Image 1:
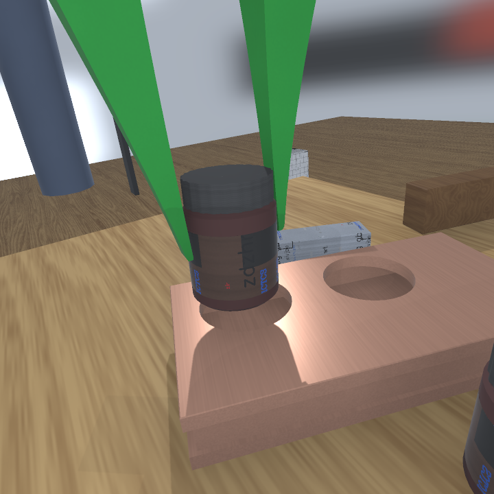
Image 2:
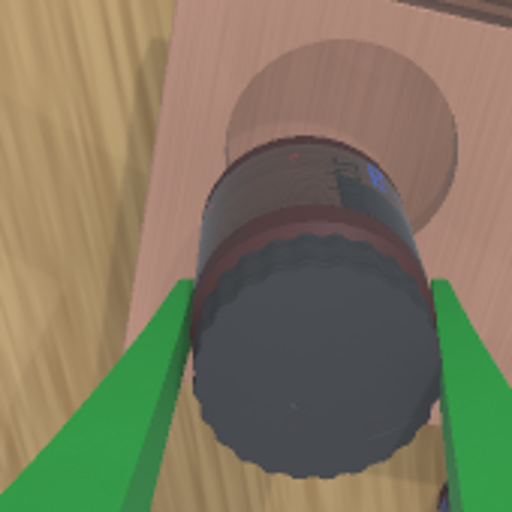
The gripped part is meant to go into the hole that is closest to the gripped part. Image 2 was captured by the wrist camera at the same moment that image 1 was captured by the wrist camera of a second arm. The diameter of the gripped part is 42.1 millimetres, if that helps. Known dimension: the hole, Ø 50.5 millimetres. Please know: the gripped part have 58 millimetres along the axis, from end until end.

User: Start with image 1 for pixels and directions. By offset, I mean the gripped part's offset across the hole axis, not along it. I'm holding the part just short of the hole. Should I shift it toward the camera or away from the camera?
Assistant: I should shift it away from the camera.
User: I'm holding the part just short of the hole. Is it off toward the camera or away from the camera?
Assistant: It's off toward the camera.
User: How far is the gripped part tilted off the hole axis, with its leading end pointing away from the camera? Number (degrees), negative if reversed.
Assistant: -1.8
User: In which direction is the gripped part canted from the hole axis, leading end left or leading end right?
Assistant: left
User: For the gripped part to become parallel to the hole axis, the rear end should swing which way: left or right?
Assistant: left
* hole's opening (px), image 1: [245, 301]
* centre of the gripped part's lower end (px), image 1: [236, 289]
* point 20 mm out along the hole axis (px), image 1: [241, 269]
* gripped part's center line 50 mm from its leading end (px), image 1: [227, 190]
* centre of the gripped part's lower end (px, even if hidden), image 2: [304, 229]
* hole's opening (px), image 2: [342, 155]
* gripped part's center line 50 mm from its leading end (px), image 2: [316, 353]
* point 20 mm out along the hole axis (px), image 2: [344, 191]
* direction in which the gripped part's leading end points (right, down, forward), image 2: [-0.09, -0.47, 0.88]
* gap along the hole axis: 16.0 mm
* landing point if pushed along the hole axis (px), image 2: [304, 198]
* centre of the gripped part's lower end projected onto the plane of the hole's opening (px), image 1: [239, 316]
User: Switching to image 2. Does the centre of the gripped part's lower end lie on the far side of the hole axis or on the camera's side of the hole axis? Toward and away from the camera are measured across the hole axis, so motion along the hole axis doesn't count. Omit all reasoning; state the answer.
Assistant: far side
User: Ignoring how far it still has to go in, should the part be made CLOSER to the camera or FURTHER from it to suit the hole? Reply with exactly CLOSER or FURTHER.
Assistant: CLOSER
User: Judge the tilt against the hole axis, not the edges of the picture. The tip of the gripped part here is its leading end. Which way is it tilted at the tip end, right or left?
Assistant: left
